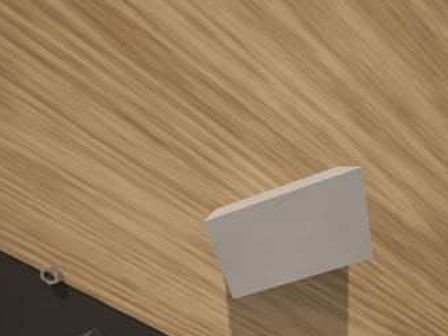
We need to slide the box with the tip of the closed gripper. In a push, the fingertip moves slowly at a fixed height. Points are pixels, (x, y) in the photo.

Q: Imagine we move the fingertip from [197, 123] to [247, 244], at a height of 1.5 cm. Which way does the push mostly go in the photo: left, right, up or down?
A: down

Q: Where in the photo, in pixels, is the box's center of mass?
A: [286, 231]

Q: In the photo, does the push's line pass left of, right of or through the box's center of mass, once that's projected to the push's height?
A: Left of it

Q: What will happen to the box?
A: It slides, and turns counterclockwise by about 25° (seen from above).
